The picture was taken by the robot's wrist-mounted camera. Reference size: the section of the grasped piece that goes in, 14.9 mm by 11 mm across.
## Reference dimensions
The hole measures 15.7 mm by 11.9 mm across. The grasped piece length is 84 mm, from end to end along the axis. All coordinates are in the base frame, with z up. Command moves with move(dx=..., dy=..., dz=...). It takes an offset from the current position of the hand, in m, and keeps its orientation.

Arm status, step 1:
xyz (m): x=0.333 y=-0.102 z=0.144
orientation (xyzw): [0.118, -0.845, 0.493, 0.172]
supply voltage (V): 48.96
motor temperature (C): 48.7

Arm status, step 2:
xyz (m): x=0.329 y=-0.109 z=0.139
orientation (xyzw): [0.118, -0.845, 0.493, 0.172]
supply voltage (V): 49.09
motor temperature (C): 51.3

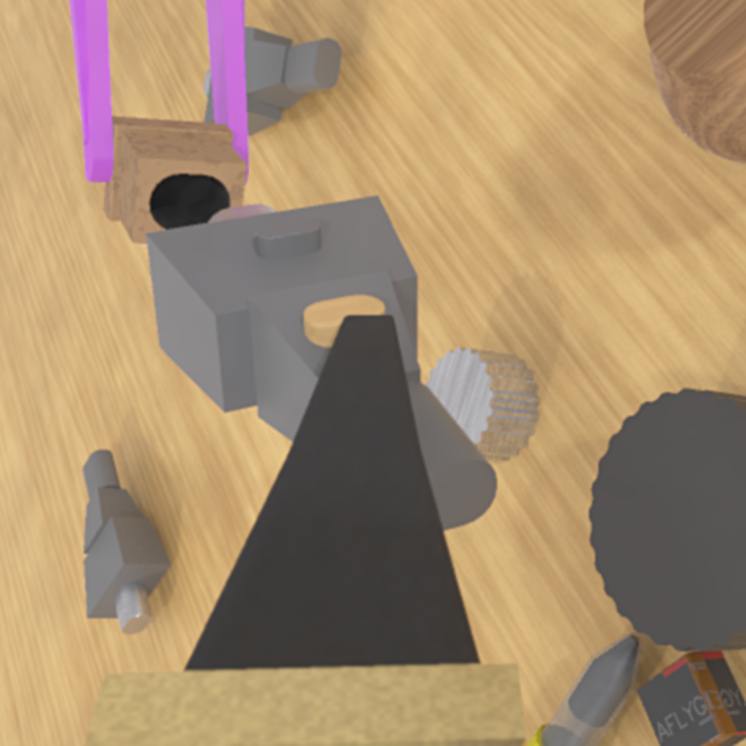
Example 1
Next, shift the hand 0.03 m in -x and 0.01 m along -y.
move(dx=-0.030, dy=-0.010, dz=0.000)
